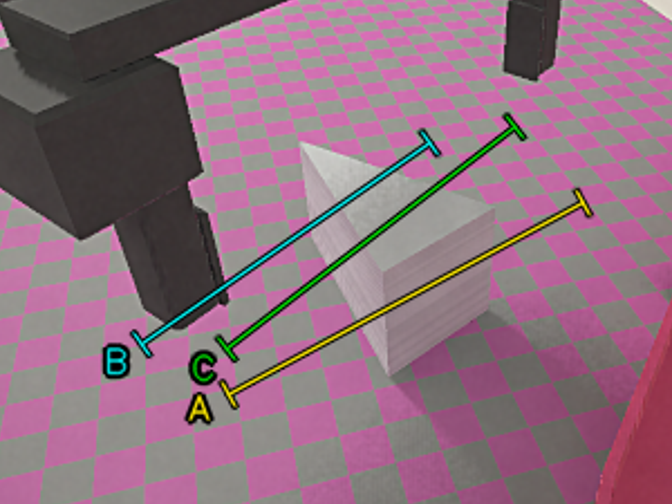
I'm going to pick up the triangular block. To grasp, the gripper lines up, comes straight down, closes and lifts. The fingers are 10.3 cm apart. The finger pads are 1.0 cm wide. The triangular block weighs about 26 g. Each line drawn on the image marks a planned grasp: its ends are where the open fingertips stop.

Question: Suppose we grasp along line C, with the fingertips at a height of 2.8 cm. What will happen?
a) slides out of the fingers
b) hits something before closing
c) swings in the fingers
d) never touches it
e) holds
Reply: e
